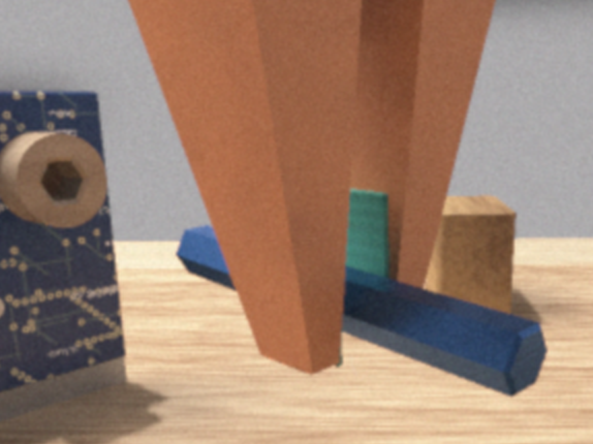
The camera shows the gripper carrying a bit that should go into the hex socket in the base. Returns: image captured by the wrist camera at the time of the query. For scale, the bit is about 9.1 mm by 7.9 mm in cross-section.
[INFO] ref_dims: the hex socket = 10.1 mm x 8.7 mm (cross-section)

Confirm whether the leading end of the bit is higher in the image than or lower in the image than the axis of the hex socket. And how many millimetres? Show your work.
Tip at (195, 248), hex socket at (64, 181)
Gap along the axis ≈ 50.5 mm
Pushed straight in, it lands at (64, 220)
Its miss has a component of 38.8 px down in the image
Scale that way ≈ 4.47 px/mm
Offset = 38.8 / 4.47 = 8.7 mm
Answer: lower, 8.7 mm

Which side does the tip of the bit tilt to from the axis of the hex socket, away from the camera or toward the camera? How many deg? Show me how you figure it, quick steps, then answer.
If it were straight, the bit would be seen about 36° from end-on
It's seen about 35° from end-on
Its rear end leans 36 - 35 = 1° toward the camera, so its tip points away from the camera
Answer: away, 1 degree

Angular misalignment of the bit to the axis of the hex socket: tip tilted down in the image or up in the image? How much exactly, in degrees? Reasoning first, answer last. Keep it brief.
Tip at (195, 248)
50 mm back along its center line: (411, 321)
If it were straight, that would be at (420, 296)
The difference has a component of 25.8 px down in the image
At about 7.66 px/mm, that's 25.8 / 7.66 = 3.4 mm
Its rear end leans asin(3.4 / 50) = 4° that way, so its tip points up in the image
Answer: up, 4 degrees

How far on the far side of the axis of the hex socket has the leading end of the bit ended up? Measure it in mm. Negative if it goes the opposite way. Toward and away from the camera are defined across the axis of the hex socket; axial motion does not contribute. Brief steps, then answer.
Tip at (195, 248), hex socket at (64, 181)
Gap along the axis ≈ 50.5 mm
Pushed straight in, it lands at (64, 220)
Its miss has a component of 5.9 px away from the camera
Scale that way ≈ 4.36 px/mm
Offset = 5.9 / 4.36 = 1.4 mm
Answer: 1.4

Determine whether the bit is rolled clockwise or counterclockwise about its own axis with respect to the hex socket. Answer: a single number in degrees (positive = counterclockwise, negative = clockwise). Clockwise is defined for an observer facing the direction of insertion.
3

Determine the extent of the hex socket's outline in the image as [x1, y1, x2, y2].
[43, 160, 84, 201]

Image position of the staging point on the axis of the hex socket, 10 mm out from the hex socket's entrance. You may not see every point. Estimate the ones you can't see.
(85, 184)

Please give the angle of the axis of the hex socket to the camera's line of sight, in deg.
25 degrees

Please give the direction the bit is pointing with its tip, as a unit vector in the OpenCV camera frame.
[-0.70, -0.25, 0.66]

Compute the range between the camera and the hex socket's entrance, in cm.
17.0 cm

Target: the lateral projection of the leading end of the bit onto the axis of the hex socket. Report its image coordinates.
(197, 198)

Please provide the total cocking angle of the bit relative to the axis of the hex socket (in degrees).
4 degrees
